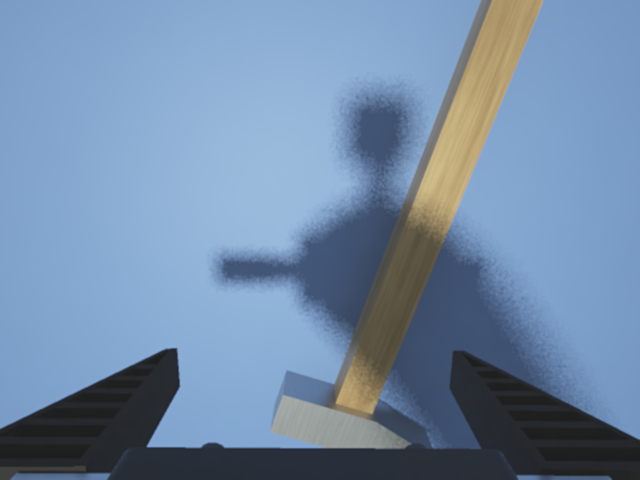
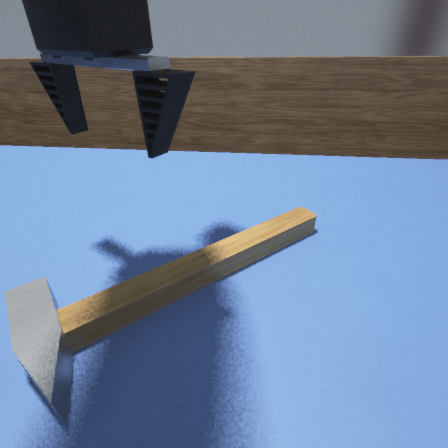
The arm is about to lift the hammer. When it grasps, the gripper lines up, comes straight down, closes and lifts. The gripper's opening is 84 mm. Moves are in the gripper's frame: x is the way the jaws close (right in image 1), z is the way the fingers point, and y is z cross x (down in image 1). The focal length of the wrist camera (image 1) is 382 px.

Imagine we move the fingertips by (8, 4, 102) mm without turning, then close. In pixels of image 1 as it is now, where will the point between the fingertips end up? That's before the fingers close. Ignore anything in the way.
(330, 277)

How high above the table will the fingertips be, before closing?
7 mm

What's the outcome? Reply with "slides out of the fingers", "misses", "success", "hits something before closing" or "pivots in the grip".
hits something before closing

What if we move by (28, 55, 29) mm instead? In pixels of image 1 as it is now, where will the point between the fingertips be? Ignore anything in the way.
(381, 451)

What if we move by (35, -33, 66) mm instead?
(392, 225)
